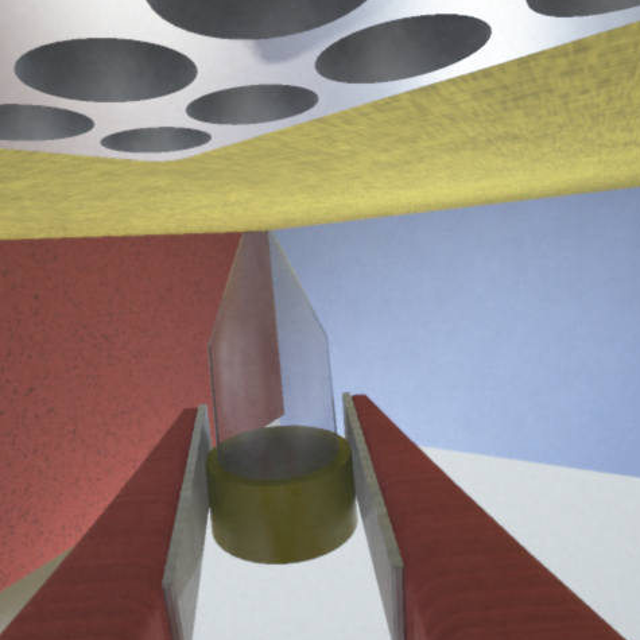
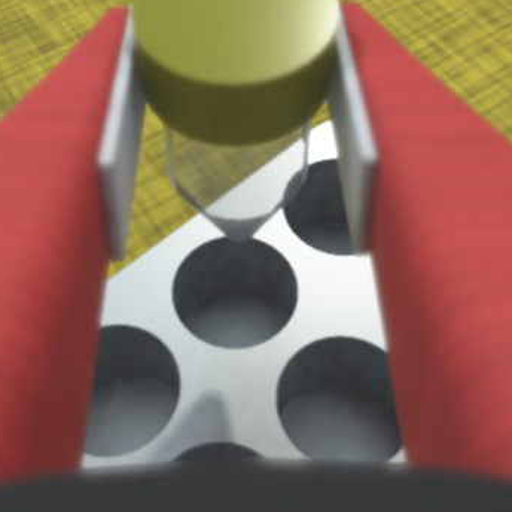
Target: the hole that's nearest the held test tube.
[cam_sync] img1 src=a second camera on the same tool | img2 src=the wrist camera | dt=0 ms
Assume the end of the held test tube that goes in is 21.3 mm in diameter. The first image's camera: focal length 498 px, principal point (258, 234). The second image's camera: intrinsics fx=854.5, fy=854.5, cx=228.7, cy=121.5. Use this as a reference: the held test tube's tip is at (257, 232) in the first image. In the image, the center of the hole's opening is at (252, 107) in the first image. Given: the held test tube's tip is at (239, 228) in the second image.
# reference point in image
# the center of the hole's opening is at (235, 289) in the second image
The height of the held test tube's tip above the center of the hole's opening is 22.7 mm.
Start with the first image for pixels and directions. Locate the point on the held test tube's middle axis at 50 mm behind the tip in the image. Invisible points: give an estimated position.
(284, 516)
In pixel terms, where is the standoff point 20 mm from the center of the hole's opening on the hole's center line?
(262, 216)
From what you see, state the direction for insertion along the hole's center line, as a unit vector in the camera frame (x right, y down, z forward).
[-0.09, -1.00, 0.03]
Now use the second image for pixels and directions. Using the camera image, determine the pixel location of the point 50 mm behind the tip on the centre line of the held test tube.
(234, 9)
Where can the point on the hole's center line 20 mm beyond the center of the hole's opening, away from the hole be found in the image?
(233, 232)
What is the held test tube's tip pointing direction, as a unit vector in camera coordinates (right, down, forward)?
[0.02, 0.64, 0.77]
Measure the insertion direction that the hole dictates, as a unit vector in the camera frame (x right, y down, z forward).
[0.02, 0.64, 0.77]
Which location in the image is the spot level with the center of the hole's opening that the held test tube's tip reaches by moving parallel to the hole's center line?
(241, 293)
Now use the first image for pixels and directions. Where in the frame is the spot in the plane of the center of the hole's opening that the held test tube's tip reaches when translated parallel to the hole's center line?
(245, 106)
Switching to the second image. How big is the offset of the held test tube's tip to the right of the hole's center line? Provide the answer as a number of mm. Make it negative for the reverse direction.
1
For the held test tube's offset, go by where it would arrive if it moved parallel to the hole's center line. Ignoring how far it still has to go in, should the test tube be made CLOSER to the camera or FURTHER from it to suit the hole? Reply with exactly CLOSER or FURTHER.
FURTHER
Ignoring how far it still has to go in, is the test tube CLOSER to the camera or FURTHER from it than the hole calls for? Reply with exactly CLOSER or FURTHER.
CLOSER
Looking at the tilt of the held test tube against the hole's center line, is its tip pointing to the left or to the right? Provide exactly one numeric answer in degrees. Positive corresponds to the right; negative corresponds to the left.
0.2
